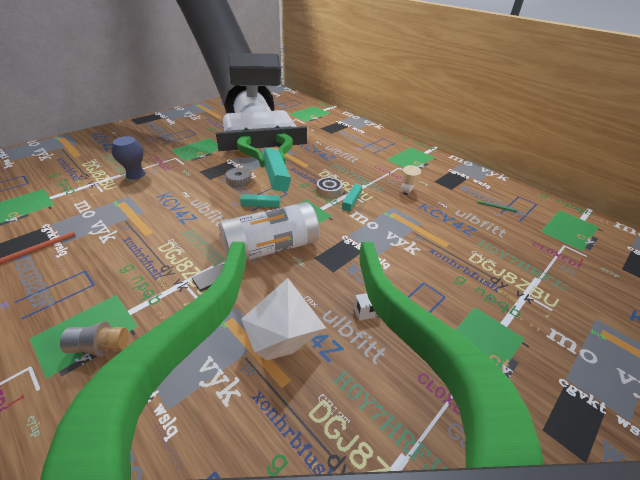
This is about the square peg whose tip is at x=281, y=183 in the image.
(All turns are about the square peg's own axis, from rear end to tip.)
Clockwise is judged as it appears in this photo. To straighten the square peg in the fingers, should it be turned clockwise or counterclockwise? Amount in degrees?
Counterclockwise, 17°
